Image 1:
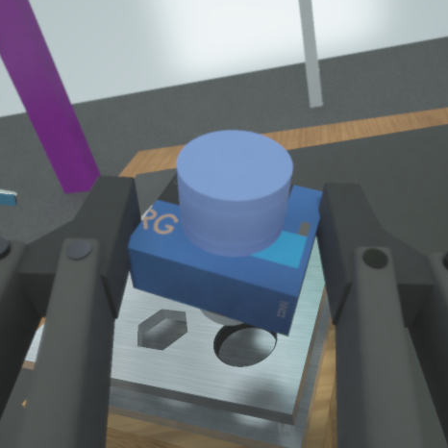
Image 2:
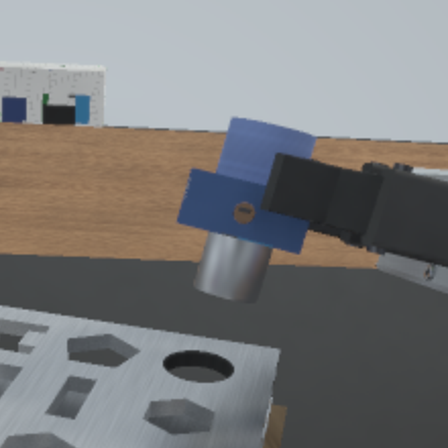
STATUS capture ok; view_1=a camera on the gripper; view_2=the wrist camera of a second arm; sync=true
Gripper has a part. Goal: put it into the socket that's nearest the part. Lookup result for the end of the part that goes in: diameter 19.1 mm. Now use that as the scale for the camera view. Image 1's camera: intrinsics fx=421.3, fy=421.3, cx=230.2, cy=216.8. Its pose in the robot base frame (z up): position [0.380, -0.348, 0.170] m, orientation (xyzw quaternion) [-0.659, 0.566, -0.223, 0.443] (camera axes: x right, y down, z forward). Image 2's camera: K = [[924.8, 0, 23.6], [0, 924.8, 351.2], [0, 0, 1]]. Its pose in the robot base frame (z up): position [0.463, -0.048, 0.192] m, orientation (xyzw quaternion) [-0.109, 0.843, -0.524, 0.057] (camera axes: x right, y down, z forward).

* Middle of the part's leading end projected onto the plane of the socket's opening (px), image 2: (215, 366)
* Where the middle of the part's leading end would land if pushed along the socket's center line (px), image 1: (244, 352)
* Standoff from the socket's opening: 23.6 mm
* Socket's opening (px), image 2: (198, 366)
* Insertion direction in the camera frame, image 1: [0.21, 0.84, 0.51]
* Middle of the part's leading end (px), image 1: (229, 298)
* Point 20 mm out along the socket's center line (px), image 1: (232, 295)
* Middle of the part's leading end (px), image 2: (224, 294)
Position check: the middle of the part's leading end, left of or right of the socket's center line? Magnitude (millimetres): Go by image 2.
5.1 mm right
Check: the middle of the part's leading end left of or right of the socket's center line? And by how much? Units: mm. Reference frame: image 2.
5.1 mm right
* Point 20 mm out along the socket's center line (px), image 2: (205, 305)
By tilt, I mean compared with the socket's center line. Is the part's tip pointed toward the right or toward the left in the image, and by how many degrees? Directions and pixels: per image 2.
Toward the left, 9°
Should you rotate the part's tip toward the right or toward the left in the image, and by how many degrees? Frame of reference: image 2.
Toward the right, 9°
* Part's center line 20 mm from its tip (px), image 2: (244, 228)
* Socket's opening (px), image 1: (245, 339)
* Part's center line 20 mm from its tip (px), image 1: (231, 253)
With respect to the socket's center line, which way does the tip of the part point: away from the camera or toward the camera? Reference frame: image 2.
Toward
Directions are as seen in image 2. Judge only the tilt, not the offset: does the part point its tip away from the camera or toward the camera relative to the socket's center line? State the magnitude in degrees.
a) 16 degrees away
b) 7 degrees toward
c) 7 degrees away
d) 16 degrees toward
d
